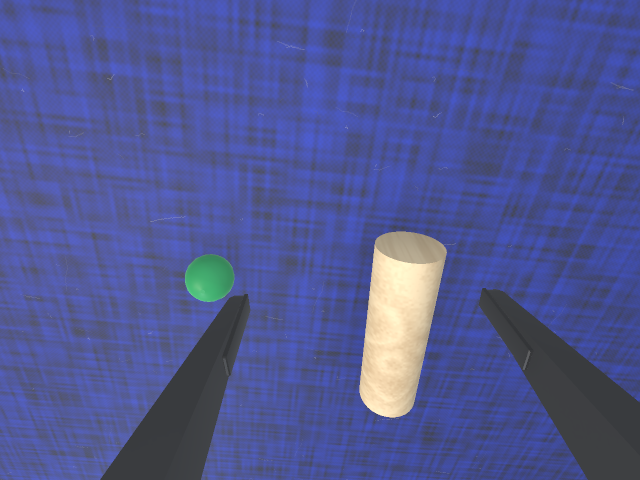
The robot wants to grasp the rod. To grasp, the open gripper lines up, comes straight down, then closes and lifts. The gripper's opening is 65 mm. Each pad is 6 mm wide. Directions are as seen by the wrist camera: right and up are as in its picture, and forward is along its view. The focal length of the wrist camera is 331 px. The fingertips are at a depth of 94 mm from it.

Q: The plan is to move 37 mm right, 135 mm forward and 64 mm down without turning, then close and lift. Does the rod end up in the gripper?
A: Yes.
